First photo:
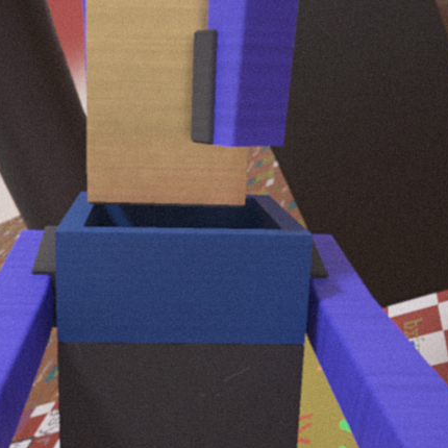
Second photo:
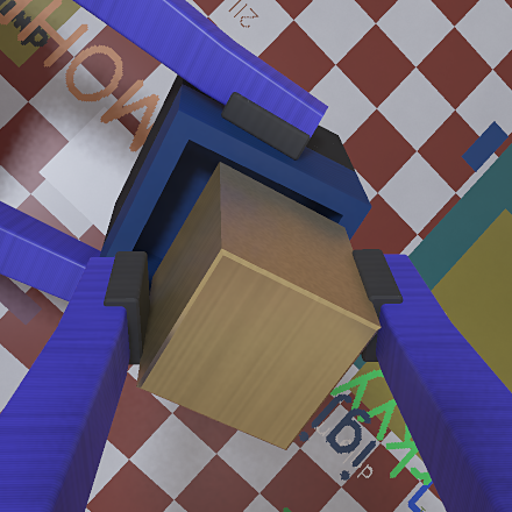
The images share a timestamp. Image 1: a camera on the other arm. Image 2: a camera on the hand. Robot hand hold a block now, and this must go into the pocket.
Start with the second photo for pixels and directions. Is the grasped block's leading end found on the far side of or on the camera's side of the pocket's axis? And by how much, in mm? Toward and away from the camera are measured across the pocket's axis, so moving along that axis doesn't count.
camera's side, 0.6 mm
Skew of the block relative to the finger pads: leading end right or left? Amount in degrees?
0°
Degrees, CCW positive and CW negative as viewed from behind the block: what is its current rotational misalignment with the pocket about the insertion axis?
-2°
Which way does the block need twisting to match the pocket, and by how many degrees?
Counterclockwise, 2°
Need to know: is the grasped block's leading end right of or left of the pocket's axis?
right
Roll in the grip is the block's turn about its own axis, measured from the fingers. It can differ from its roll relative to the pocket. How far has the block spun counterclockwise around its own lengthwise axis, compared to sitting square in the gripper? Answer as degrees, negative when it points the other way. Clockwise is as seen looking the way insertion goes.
-29
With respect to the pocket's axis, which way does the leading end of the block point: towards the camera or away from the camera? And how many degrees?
0°
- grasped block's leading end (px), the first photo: [166, 194]
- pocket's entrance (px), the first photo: [179, 210]
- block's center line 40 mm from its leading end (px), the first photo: [170, 9]
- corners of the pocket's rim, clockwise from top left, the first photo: [98, 194], [253, 197], [283, 229], [82, 226]
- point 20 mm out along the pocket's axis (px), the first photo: [181, 119]
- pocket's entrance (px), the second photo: [227, 248]
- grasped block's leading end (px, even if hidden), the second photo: [247, 251]
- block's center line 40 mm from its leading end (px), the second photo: [255, 349]
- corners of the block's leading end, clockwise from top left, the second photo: [220, 164], [340, 227], [270, 328], [156, 274]
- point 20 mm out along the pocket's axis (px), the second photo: [229, 291]
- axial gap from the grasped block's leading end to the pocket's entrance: 3.1 mm
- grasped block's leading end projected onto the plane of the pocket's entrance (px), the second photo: [246, 245]
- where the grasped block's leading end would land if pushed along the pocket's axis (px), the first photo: [166, 207]
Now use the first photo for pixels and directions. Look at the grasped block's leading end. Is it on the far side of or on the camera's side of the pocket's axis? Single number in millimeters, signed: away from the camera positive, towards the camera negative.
3.4
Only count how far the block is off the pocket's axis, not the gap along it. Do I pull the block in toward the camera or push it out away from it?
Pull it in toward the camera, 3.4 mm.
